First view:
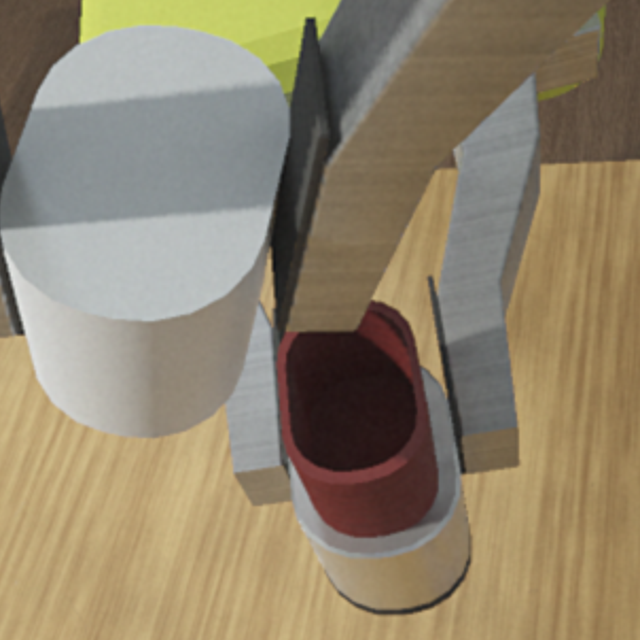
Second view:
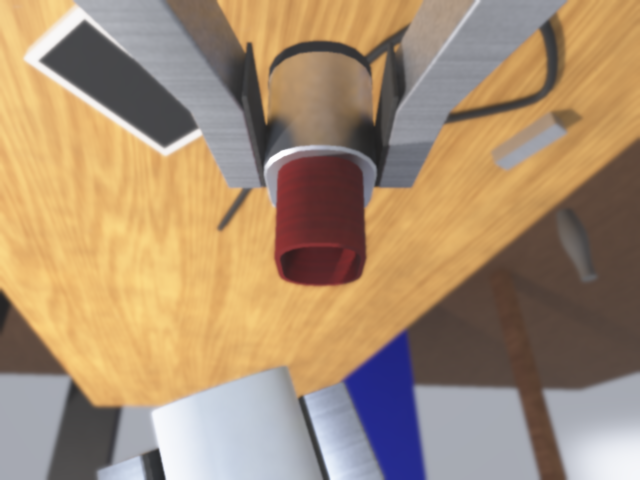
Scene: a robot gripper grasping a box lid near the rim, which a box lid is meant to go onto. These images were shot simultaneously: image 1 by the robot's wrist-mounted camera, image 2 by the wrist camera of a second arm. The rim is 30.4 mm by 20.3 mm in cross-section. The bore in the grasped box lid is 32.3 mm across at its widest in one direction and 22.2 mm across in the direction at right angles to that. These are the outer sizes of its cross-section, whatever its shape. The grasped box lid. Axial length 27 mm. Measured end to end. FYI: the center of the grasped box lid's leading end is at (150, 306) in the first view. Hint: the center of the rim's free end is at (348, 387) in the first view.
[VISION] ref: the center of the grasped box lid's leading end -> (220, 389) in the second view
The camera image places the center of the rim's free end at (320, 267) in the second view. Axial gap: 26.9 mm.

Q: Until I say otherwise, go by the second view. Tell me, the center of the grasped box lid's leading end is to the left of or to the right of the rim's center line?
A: Left
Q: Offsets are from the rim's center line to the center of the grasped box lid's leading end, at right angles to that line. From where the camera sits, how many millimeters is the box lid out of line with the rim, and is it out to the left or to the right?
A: 20.5 mm, to the left
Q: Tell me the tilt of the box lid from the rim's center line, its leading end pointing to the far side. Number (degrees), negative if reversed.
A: -2.9
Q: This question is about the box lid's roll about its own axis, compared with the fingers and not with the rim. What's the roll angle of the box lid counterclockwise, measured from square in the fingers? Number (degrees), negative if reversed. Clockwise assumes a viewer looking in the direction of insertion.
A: -14.9
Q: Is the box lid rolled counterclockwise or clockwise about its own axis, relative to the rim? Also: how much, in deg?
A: Clockwise, 14.9°
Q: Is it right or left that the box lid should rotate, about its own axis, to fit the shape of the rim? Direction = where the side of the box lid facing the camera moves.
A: Left
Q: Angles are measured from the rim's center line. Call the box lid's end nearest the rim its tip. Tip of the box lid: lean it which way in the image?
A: Right
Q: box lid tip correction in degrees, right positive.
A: 19.4
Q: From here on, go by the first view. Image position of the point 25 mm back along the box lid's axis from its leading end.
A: (147, 175)
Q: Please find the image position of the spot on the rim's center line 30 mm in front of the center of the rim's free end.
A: (306, 259)
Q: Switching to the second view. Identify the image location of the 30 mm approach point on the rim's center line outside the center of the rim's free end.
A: (320, 406)
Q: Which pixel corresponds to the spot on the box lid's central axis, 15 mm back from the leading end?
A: (240, 465)
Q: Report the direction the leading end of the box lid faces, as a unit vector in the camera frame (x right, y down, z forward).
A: [-0.33, -0.90, 0.28]
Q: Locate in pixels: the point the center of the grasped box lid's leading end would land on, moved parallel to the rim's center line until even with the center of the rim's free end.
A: (230, 266)
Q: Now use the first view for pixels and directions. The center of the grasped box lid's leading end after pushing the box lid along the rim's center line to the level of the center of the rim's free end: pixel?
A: (210, 408)
